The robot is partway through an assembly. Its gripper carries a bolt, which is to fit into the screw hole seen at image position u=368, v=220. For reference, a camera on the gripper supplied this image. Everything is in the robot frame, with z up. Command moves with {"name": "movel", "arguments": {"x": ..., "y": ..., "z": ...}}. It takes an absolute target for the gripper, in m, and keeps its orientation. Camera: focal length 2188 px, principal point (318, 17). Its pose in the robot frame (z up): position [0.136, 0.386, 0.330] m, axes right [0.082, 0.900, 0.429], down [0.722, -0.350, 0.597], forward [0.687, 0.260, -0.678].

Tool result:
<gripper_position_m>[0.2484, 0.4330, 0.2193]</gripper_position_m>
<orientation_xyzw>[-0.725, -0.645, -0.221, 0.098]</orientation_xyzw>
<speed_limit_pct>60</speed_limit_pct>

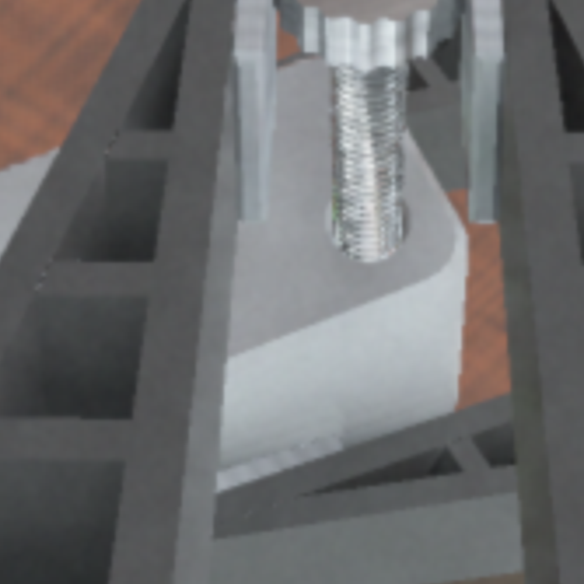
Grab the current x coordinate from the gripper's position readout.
0.2484
